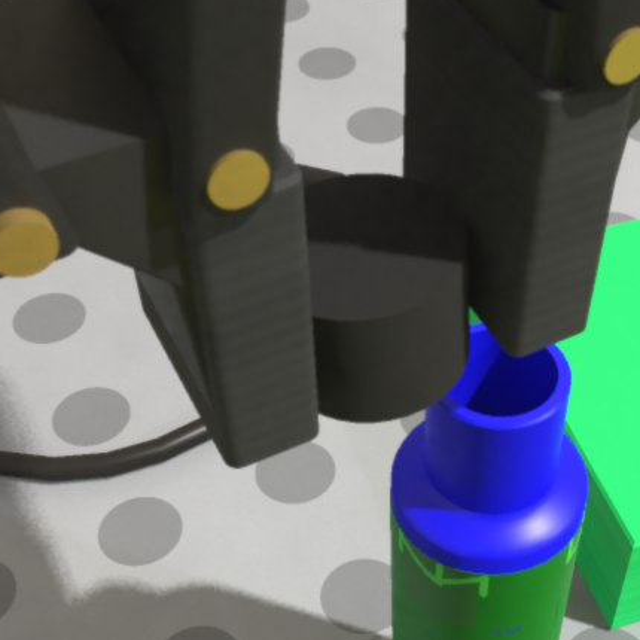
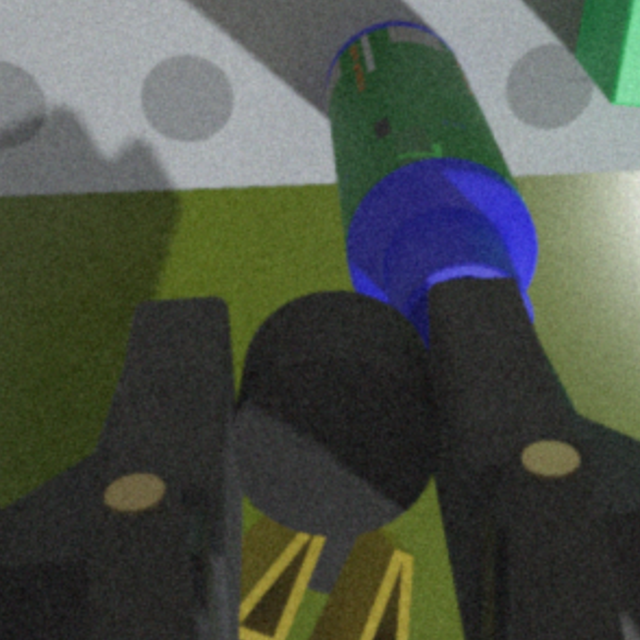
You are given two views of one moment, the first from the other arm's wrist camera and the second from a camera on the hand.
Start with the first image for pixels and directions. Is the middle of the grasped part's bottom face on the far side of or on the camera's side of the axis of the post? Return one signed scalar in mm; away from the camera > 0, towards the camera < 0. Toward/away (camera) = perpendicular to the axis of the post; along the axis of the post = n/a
-7
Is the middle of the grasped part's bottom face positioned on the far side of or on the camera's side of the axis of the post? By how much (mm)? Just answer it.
7 mm to the camera's side
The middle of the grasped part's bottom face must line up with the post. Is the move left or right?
Right
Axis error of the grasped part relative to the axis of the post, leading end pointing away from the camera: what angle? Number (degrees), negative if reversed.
1
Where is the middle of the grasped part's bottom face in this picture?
(372, 349)
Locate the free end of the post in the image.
(498, 371)
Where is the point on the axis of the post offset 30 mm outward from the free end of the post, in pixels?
(518, 158)
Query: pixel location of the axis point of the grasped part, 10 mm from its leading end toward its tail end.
(364, 280)
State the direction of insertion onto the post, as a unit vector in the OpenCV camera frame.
[0.00, 0.64, 0.76]
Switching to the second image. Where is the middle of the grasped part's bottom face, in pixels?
(337, 373)
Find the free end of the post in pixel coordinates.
(464, 328)
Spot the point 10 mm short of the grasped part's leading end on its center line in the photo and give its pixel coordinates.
(335, 422)
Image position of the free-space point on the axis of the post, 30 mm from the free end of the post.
(507, 476)
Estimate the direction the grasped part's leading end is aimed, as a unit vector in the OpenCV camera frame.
[-0.03, -0.34, 0.94]
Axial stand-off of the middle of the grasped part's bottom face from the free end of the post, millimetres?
10 mm
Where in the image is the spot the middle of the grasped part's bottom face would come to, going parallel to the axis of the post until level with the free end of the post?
(333, 328)
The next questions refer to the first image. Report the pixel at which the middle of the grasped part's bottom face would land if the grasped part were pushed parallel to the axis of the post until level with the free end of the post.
(374, 412)
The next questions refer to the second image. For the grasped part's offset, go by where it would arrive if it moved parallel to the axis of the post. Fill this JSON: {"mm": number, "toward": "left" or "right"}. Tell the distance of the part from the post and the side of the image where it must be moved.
{"mm": 15, "toward": "right"}
